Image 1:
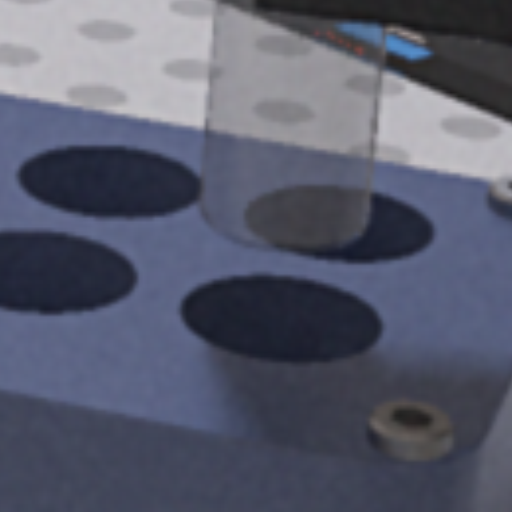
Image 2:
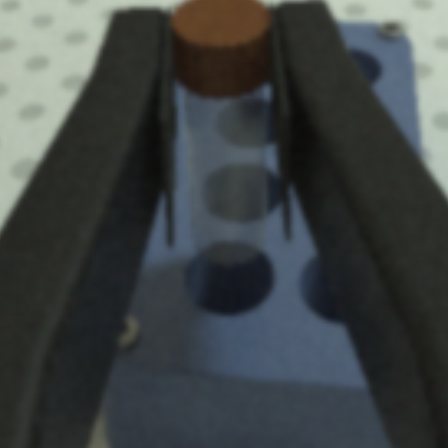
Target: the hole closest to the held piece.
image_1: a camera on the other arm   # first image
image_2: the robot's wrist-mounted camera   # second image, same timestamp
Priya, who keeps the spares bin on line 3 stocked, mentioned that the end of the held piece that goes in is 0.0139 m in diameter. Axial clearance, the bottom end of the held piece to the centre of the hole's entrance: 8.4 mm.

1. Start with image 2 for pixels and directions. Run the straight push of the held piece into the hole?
Yes. It's lined up and straight, so push it straight in.
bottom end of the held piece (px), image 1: [282, 222]
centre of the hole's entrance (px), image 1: [281, 317]
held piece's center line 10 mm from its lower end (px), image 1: [292, 109]
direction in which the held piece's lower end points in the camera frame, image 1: [-0.05, 0.92, 0.40]
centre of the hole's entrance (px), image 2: [229, 276]
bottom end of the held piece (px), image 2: [229, 236]
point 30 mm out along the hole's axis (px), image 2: [223, 141]
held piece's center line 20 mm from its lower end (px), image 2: [226, 145]
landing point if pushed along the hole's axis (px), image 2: [231, 273]
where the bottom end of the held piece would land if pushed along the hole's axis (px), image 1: [273, 314]
